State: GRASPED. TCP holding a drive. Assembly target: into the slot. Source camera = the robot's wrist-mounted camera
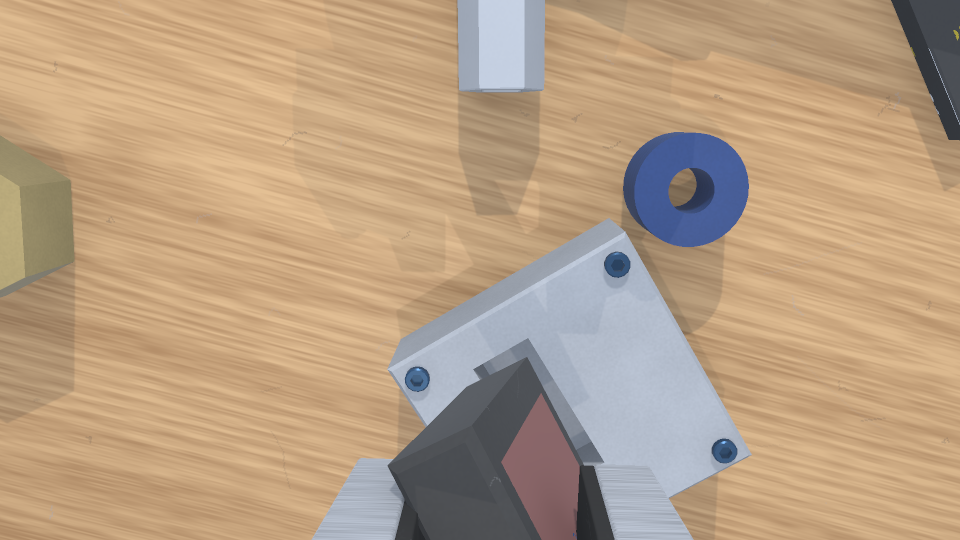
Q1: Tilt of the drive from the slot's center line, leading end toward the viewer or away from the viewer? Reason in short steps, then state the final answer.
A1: Leading end at x=539, y=449
30 mm back along its center line: x=511, y=512
If it were straight, that would be at x=550, y=534
The difference has a component of 23.5 px toward the viewer
At about 5.57 px/mm, that's 23.5 / 5.57 = 4.2 mm
Its rear end leans asin(4.2 / 30) = 8° that way, so its leading end points away from the viewer
Answer: Away
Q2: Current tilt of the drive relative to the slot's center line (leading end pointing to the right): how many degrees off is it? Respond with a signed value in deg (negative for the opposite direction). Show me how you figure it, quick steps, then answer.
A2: Leading end at x=539, y=449
30 mm back along its center line: x=511, y=512
If it were straight, that would be at x=550, y=534
The difference has a component of 36.1 px to the left
At about 6.15 px/mm, that's 36.1 / 6.15 = 5.9 mm
Its rear end leans asin(5.9 / 30) = 11° that way, so its leading end points to the right
Answer: 11
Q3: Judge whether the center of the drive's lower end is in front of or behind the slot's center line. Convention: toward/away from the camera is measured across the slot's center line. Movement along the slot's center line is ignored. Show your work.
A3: Leading end at x=539, y=449, slot at x=539, y=416
Gap along the axis ≈ 28.3 mm
Pushed straight in, it lands at x=532, y=396
Its miss has a component of 21.0 px toward the viewer
Scale that way ≈ 3.82 px/mm
Offset = 21.0 / 3.82 = 5.5 mm
Answer: In front
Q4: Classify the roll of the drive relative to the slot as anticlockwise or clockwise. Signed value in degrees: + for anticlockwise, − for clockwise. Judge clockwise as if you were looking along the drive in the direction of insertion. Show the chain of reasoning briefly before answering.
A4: Across its leading end, its midline runs from x=501, y=376 to x=578, y=522
Matched to the slot, that would run from x=499, y=377 to x=580, y=521
So it's rolled about 2° clockwise
Answer: -2
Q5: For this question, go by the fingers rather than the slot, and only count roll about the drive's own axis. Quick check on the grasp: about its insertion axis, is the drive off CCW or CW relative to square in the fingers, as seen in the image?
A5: CCW
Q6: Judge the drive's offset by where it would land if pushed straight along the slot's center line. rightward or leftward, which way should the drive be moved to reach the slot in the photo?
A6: rightward
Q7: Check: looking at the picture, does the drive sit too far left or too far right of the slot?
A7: Too far left
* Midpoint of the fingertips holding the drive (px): x=502, y=503
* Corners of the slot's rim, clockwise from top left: x=473, y=369, x=528, y=337, x=604, y=462, x=550, y=491
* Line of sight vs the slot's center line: 24°
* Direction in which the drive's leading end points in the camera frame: [0.22, -0.09, 0.97]
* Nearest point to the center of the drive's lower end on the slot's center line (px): x=547, y=473
